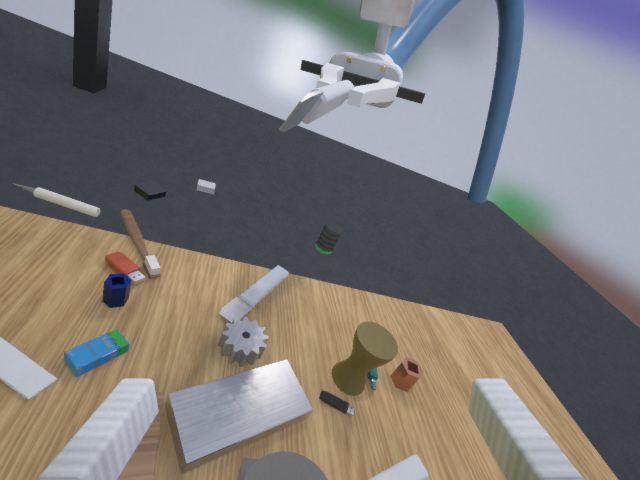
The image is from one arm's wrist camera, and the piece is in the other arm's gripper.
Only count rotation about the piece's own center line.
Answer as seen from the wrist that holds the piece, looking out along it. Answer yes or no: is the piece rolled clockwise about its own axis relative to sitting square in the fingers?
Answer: No
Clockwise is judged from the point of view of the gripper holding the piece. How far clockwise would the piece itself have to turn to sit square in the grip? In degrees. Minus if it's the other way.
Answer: 28
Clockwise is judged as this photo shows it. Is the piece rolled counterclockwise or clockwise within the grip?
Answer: Clockwise
